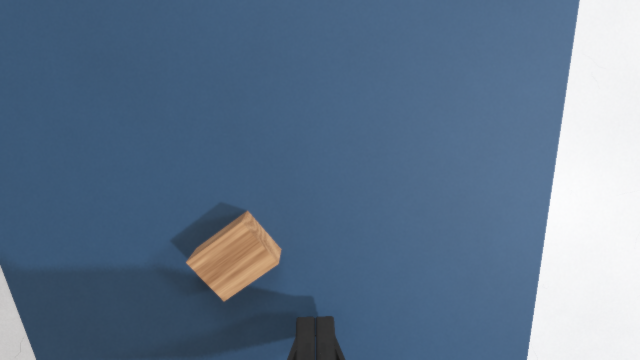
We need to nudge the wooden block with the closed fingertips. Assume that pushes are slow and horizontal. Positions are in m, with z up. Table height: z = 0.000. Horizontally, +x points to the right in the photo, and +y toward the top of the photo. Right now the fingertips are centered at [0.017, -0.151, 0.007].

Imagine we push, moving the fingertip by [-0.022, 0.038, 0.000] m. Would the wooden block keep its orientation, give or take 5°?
No.

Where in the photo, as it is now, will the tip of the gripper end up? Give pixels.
[258, 249]

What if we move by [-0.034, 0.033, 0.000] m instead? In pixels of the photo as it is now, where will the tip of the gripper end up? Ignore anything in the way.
[227, 262]

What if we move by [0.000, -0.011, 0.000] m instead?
[315, 352]
